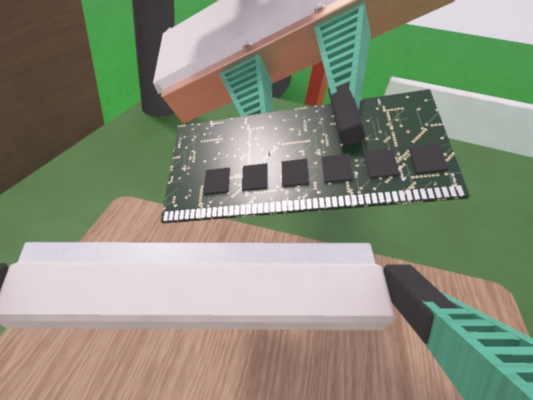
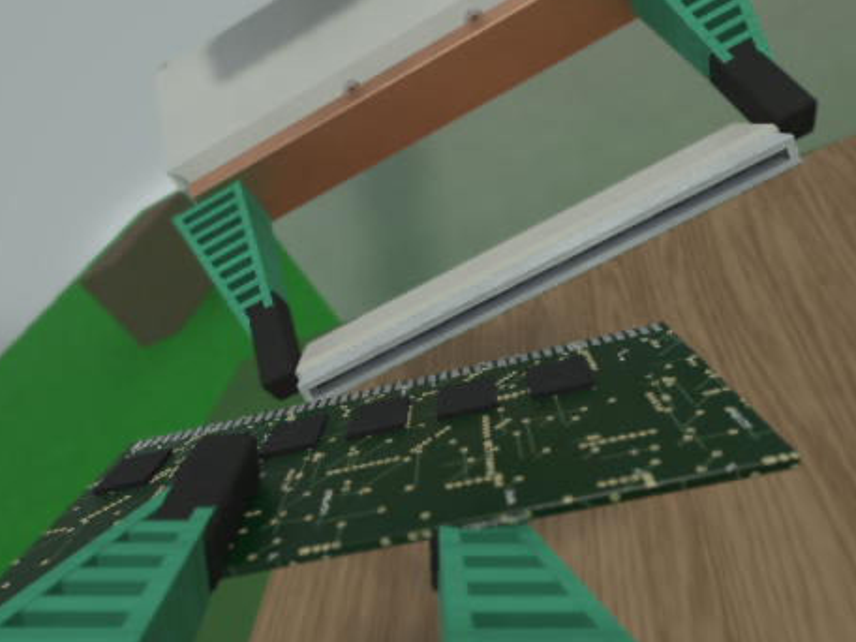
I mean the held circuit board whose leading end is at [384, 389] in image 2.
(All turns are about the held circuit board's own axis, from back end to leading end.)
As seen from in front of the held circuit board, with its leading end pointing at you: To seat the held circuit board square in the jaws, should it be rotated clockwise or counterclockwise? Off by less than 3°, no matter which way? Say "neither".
Counterclockwise

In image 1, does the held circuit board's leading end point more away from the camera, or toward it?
Toward

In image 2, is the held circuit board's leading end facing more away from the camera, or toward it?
Away
